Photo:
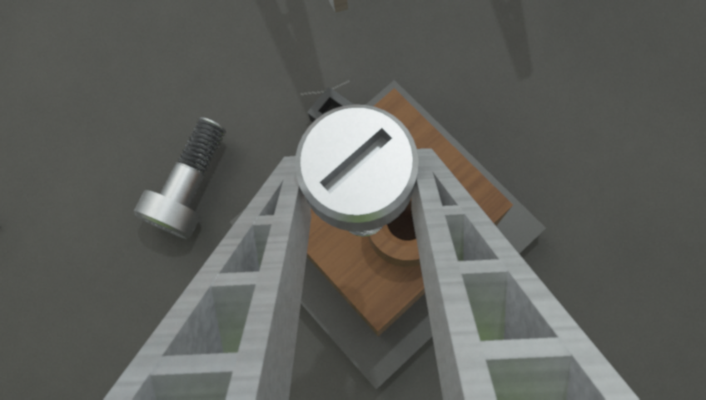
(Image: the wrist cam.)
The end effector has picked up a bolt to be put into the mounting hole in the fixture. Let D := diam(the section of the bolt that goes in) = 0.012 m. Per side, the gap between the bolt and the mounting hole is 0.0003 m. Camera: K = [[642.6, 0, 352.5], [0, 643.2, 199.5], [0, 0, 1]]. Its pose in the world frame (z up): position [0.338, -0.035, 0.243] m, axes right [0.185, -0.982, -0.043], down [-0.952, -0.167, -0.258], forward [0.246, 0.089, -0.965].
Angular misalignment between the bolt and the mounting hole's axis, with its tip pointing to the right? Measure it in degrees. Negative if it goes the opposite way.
0

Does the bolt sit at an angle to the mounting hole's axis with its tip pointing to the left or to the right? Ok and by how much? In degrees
0 degrees

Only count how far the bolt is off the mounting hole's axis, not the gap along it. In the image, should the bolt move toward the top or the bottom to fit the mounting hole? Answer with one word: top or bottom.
top

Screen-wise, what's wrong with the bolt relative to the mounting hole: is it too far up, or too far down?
It's too far down on the screen.

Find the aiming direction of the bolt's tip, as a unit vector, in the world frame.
[0.01, 0.00, -1.00]

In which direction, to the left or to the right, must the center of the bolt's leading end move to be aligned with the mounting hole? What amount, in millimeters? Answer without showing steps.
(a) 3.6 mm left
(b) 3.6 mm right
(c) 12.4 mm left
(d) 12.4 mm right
d

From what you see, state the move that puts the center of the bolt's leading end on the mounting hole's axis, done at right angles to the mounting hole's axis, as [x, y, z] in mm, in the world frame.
[8.4, -11.1, 0.0]

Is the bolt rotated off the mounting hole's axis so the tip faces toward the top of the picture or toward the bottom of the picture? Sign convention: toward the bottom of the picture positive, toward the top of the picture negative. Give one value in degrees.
-1

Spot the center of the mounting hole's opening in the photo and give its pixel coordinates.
[407, 218]

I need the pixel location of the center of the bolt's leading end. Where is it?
[363, 214]

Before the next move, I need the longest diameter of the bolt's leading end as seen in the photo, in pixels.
46 px

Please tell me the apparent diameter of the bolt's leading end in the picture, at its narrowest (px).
45 px

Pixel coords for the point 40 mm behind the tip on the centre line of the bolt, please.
[357, 166]

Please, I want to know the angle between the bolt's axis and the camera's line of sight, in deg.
13 degrees

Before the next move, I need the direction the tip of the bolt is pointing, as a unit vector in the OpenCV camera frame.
[0.04, 0.24, 0.97]

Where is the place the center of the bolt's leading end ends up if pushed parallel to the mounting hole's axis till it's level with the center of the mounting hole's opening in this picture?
[366, 239]

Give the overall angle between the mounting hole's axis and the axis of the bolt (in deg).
1 degree
